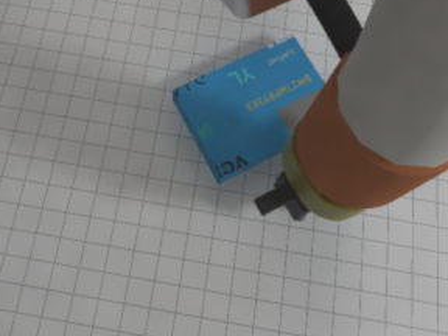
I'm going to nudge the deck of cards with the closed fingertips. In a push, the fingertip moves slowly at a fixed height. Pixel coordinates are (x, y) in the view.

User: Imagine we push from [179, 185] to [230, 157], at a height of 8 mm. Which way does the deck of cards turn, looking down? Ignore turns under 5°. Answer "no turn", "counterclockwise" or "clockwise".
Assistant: counterclockwise
